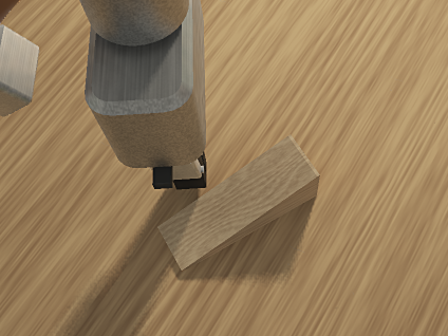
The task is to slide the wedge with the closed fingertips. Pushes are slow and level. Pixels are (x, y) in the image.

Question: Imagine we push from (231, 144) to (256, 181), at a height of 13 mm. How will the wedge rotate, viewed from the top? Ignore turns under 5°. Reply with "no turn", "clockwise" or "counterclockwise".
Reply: clockwise
